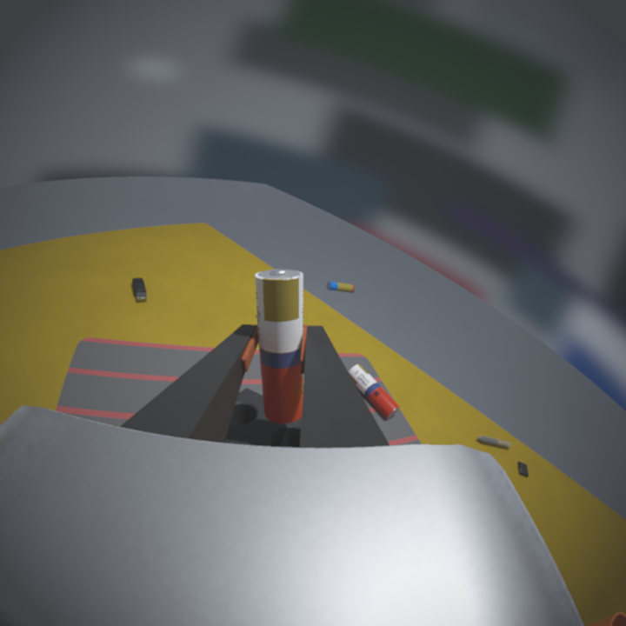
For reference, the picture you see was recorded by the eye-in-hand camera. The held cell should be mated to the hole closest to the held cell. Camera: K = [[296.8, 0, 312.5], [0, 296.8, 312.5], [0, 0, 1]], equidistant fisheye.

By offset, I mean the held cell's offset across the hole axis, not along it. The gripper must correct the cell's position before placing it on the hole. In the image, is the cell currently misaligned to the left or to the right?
To the left
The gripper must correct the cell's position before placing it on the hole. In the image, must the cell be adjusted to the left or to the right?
To the right
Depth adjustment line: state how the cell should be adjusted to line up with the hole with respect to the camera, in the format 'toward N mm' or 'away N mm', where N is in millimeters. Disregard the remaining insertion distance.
toward 3.5 mm
